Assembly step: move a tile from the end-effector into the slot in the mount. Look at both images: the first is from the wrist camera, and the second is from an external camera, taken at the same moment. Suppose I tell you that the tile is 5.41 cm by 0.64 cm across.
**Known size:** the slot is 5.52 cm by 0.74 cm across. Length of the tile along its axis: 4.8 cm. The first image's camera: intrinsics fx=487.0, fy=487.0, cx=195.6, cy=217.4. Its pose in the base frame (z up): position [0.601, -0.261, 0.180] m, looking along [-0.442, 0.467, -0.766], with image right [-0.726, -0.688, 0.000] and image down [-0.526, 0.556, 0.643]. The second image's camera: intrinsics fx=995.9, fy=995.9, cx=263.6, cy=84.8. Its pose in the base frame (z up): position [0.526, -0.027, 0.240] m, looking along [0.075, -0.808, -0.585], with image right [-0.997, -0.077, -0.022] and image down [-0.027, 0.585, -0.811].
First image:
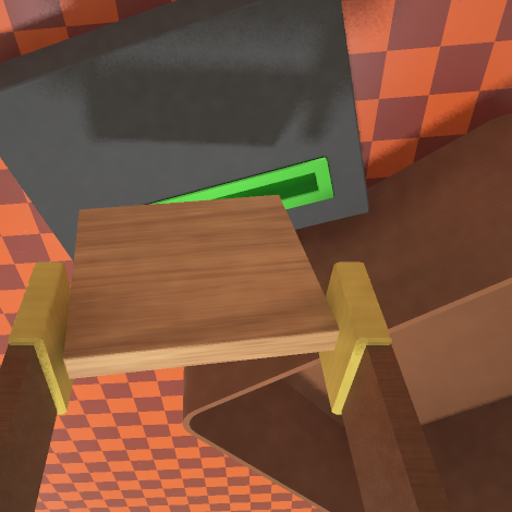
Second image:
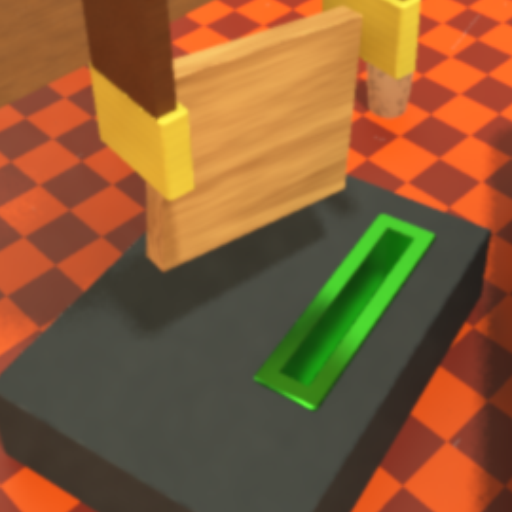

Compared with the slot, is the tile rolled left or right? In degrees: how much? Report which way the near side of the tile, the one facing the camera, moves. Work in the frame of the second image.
18 degrees left
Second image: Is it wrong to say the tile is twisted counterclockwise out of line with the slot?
Yes
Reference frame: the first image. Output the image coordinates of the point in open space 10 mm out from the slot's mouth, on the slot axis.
(237, 222)
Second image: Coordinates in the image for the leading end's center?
(251, 221)
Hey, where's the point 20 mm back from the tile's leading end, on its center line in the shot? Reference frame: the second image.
(255, 149)
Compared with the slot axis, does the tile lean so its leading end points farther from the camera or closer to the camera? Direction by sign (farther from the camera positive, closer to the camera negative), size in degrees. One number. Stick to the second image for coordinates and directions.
-7
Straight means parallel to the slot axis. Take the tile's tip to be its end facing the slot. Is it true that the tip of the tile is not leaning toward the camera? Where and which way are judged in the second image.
No
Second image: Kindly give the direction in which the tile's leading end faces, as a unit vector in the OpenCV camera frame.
[-0.05, 0.87, 0.49]
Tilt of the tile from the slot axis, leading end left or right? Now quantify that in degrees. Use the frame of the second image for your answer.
4 degrees left
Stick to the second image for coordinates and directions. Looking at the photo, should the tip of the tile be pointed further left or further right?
It should be pointed further right.
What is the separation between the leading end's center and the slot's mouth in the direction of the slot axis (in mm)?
25.1
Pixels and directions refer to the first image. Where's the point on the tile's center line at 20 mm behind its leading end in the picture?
(189, 260)
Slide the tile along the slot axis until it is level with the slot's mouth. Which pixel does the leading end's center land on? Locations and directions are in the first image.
(183, 160)
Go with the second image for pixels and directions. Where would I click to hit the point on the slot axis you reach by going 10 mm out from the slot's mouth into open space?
(352, 272)
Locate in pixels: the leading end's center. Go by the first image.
(181, 211)
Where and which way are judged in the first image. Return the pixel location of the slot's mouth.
(235, 203)
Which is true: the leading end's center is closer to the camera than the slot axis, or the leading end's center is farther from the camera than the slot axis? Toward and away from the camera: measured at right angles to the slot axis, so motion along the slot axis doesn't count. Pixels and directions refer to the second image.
Farther
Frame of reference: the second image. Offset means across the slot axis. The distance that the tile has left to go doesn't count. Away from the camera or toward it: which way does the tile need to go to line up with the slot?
toward
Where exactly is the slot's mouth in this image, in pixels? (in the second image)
(351, 300)
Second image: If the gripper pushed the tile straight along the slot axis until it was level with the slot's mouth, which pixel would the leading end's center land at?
(254, 294)
